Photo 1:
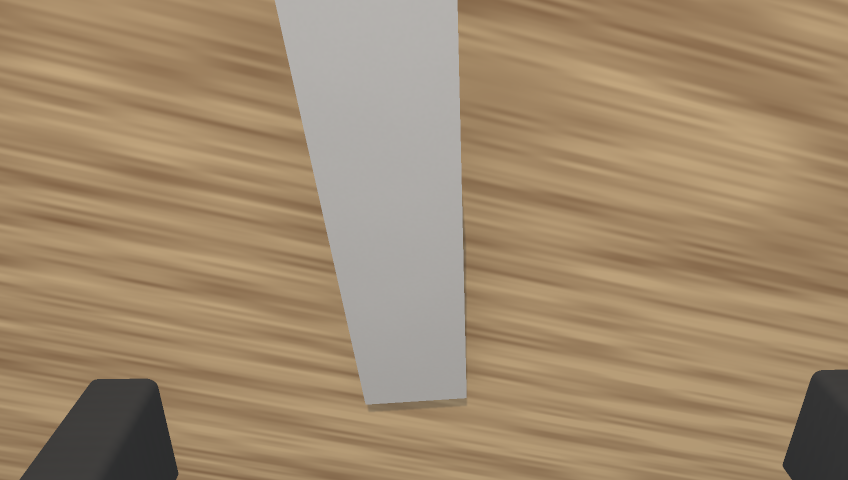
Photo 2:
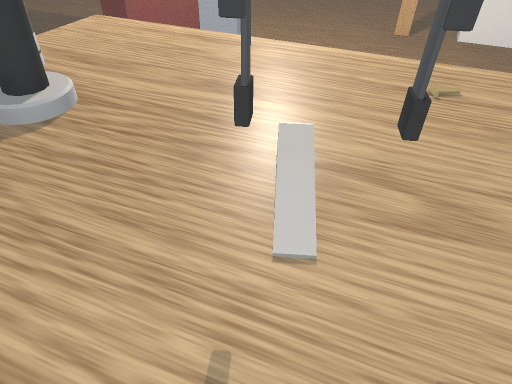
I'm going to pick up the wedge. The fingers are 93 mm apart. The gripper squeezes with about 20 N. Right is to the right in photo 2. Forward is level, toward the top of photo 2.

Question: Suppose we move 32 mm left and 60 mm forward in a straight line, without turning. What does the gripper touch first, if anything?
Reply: Nothing
